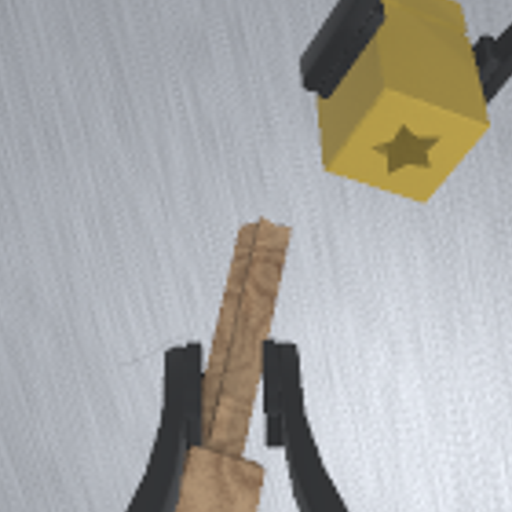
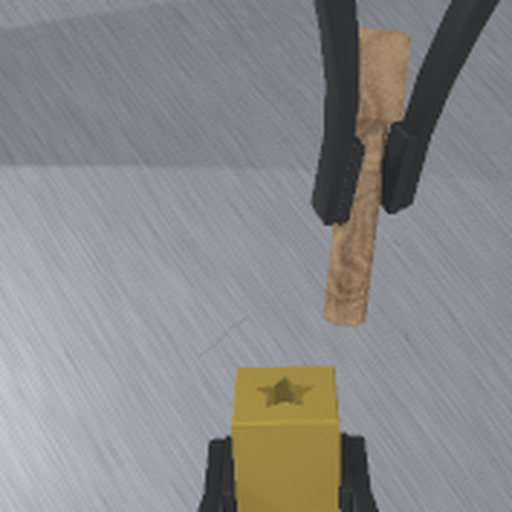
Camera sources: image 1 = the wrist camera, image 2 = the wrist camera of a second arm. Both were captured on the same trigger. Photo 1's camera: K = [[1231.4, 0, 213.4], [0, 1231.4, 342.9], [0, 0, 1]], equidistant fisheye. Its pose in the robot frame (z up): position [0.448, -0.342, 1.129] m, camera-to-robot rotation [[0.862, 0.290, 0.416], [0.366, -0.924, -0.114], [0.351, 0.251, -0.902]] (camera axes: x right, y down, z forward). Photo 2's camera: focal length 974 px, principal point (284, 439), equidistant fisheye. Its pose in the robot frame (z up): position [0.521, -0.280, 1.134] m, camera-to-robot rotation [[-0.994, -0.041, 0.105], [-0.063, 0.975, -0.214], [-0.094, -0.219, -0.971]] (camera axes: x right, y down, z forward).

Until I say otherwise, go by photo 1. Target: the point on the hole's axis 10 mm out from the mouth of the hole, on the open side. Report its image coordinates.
(414, 199)
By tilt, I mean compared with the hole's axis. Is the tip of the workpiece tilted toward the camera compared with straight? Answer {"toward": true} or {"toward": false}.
{"toward": true}
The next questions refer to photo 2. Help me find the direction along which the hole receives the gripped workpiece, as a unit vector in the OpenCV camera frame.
[0.03, 0.82, 0.57]
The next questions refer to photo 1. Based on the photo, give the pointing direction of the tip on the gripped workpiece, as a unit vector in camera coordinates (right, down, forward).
[0.21, -0.89, 0.40]
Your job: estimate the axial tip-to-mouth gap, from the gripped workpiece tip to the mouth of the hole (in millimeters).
1.1
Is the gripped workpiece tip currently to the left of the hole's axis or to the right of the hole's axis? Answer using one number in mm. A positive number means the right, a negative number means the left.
-22.4
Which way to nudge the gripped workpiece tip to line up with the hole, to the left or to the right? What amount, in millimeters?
22.4 mm right
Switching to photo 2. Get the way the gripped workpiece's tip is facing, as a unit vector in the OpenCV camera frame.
[-0.10, 0.94, 0.33]
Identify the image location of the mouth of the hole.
(285, 392)
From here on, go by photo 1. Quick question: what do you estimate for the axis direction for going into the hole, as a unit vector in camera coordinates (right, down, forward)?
[-0.01, -0.81, 0.59]
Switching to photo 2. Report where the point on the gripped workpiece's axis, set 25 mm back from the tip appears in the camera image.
(358, 197)
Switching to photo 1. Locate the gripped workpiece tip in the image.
(268, 228)
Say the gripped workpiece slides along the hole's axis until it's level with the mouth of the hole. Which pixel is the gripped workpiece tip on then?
(267, 223)
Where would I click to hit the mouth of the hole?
(406, 150)
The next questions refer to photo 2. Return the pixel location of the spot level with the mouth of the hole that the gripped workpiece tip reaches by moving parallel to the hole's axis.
(344, 328)
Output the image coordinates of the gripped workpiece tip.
(344, 323)
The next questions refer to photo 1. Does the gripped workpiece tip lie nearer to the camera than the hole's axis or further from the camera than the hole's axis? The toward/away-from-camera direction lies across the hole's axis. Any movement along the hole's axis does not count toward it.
further
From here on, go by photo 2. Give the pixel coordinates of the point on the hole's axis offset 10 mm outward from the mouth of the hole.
(283, 343)
